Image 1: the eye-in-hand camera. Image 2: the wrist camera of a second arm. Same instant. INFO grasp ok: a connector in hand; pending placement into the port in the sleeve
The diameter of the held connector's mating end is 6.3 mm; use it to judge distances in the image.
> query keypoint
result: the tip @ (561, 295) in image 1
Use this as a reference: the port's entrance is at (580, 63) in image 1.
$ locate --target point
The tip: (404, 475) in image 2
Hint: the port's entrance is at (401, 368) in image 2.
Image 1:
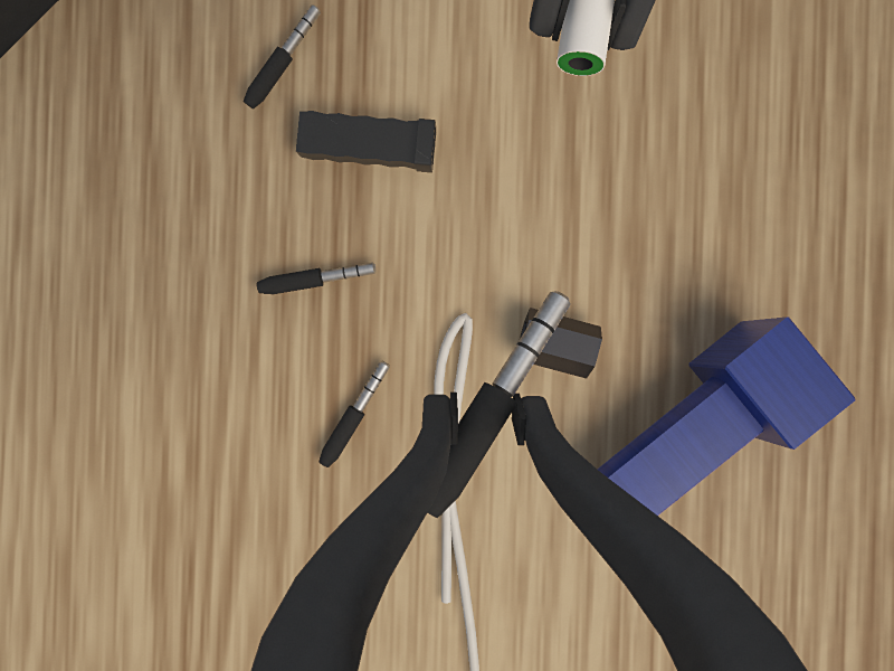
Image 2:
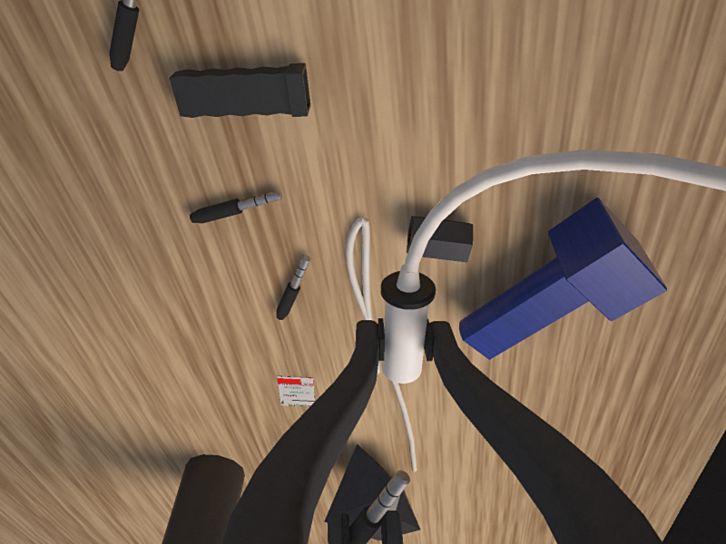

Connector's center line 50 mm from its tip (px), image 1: (458, 460)
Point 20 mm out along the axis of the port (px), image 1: (569, 137)
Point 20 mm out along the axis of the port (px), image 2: (398, 408)
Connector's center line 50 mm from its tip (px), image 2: (353, 541)
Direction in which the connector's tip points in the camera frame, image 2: [0.42, -0.77, -0.49]
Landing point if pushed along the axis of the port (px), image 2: (415, 367)
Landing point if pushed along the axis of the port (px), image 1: (596, 67)
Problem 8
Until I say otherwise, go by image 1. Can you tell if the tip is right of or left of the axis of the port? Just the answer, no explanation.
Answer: Right
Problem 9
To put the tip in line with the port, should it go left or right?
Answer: Left
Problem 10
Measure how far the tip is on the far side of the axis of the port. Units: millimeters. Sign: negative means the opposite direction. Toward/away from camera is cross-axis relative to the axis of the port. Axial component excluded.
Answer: 1
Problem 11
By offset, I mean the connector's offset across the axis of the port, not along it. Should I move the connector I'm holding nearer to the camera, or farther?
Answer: I should move it nearer.
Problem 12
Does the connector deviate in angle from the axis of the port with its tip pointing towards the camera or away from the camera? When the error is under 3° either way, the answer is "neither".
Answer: Away
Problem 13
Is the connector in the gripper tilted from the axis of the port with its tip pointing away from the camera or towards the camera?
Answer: Away
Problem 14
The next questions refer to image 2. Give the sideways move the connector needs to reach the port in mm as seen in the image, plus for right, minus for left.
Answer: -4 mm
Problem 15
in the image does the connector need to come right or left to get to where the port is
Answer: left
